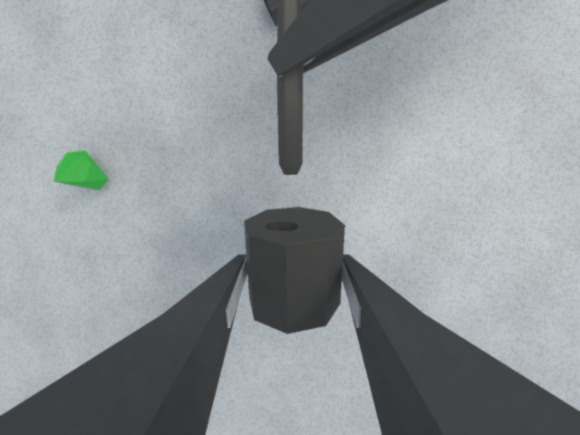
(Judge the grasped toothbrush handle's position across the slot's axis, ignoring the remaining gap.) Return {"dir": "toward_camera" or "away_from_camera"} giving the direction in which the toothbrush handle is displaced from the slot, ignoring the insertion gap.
{"dir": "away_from_camera"}
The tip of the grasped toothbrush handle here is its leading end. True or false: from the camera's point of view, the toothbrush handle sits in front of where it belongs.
False
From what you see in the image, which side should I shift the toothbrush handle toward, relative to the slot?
The left
